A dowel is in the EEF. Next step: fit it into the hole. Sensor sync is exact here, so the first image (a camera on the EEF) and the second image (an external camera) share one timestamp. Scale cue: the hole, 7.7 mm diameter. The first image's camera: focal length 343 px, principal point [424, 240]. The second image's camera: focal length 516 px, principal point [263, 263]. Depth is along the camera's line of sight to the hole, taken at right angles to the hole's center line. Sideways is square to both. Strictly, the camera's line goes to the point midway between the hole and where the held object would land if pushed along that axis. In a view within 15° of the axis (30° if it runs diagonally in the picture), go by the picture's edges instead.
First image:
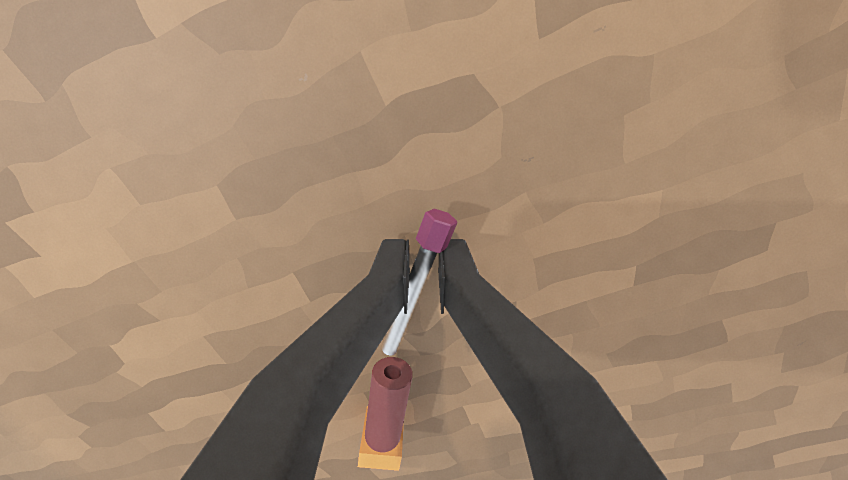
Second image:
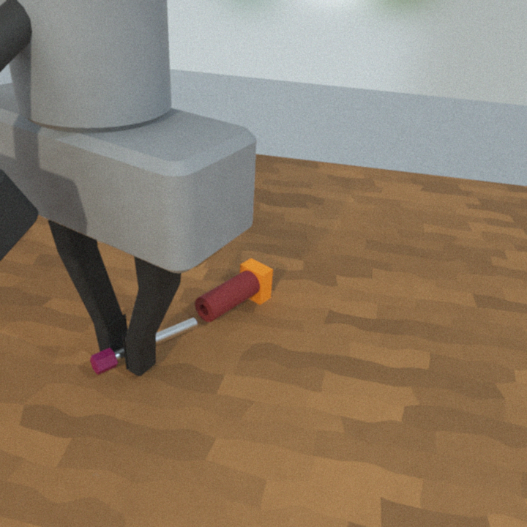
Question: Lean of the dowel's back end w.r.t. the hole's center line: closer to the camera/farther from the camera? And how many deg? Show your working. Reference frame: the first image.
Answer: If it were straight, the dowel would be seen about 44° from end-on
It's seen about 44° from end-on
Its back end leans 44 - 44 = 0°
Answer: 0°
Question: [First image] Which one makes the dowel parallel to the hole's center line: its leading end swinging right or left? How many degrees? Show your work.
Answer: Leading end at [388, 350]
50 mm back along its center line: [426, 255]
If it were straight, that would be at [403, 250]
The difference has a component of 23.9 px right
At about 2.77 px/mm, that's 23.9 / 2.77 = 8.6 mm
Its back end leans asin(8.6 / 50) = 10° that way, so its leading end points left
Answer: Right, 10°
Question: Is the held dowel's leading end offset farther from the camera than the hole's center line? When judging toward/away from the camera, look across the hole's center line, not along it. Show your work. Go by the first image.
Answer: The first image: leading end at [388, 350], hole at [392, 372]
The second image: leading end at [195, 322], hole at [204, 310]
Let g be the gap along the axis, d the offset away from the first image's camera, and s the offset to the right in the first image
s ≈ -3.0 mm
In the first image it looks 8.3 mm out along the axis: 0.65 g + 0.76 d + 0.01 s = 8.3
In the second image it looks 3.8 mm across the axis (down is positive): 0.66 d - 0.75 s = 3.8
Solving: g = 10.1 mm, d = 2.3 mm
Answer: Yes
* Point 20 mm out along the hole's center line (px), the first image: [397, 338]
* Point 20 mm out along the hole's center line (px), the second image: [180, 324]
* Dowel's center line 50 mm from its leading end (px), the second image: [121, 353]
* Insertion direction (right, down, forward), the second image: [0.65, -0.38, 0.66]
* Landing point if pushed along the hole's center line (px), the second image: [207, 315]
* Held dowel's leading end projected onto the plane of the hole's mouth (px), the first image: [386, 366]
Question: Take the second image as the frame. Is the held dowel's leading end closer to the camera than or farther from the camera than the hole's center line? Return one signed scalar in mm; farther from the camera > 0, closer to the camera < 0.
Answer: -0.2
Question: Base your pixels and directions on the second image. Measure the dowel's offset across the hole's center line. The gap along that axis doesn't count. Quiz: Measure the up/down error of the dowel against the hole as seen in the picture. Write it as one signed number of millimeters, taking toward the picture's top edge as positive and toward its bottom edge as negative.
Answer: -3.8 mm
